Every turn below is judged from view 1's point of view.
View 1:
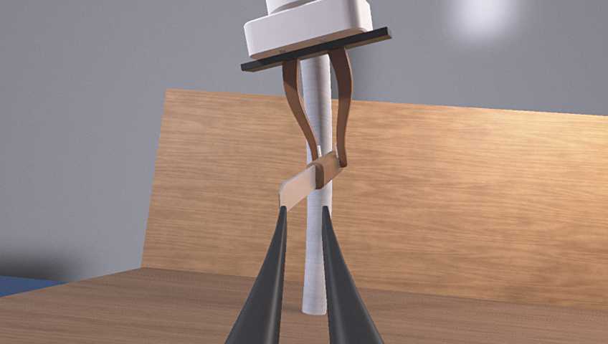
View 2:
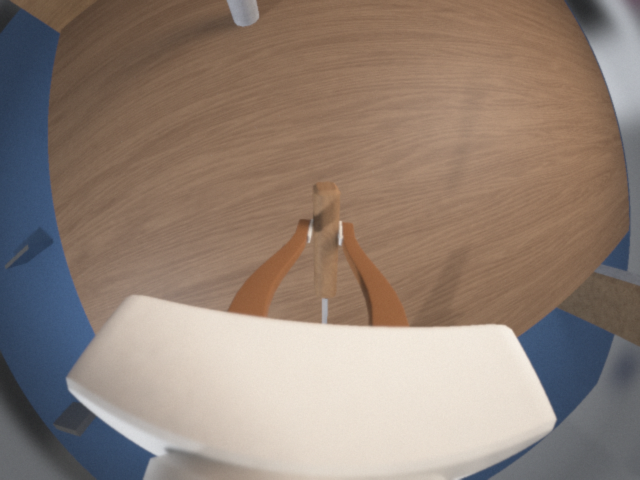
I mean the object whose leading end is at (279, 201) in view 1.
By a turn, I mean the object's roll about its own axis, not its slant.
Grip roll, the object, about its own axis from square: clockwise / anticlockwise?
clockwise
